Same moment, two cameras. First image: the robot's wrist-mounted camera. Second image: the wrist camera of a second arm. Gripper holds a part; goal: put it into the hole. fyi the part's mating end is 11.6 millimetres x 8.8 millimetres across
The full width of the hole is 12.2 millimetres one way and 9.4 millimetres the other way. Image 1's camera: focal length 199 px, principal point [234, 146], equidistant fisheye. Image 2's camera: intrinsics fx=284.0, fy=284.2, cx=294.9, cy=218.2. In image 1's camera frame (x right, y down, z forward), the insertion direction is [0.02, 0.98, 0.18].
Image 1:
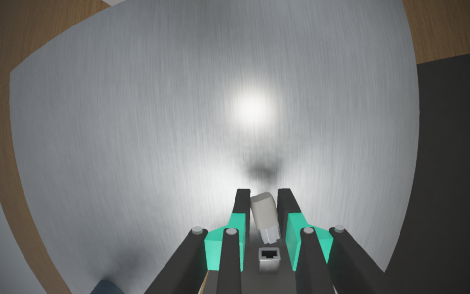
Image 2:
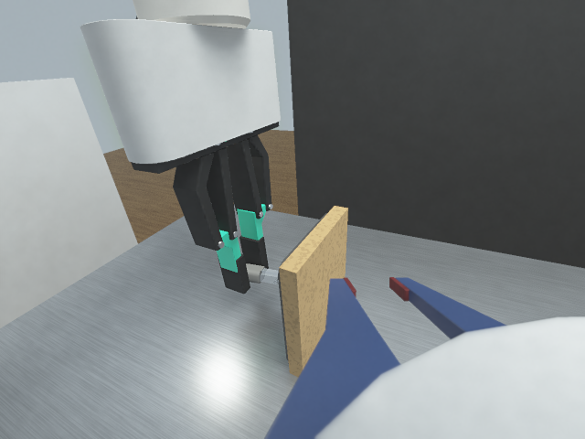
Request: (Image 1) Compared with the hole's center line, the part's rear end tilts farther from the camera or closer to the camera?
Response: closer
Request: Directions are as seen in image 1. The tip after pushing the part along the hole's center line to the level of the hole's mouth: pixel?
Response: [269, 254]
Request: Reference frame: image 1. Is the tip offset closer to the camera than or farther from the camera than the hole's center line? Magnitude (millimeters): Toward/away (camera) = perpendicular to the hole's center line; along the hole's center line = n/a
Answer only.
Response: closer, 1.9 mm
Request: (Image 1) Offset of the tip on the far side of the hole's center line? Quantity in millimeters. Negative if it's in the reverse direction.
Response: -1.9
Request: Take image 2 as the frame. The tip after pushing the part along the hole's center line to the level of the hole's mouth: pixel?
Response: [295, 283]
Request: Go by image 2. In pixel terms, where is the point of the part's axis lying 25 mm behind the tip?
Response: [251, 273]
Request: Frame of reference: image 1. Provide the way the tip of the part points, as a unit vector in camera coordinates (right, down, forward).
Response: [0.26, 0.95, 0.20]
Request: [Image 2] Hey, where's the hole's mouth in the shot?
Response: [296, 285]
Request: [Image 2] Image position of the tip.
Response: [278, 277]
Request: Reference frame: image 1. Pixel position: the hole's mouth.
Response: [269, 253]
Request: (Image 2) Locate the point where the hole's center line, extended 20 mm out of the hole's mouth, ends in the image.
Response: [275, 278]
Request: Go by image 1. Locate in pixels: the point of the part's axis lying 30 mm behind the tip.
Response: [263, 206]
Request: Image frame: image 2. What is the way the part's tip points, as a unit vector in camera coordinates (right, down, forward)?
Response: [0.97, 0.12, -0.22]
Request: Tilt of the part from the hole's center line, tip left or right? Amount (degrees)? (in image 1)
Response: right, 14 degrees
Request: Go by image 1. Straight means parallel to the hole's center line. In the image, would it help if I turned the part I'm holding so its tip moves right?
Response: No
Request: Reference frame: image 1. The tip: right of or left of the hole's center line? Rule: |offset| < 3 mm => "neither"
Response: neither
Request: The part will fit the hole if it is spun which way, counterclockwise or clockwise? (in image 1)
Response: clockwise
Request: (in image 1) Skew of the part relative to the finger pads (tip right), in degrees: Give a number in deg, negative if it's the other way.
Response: 14
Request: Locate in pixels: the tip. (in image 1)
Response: [270, 238]
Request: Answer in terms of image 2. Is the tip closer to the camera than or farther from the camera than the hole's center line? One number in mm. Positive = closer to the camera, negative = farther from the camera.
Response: 1.4
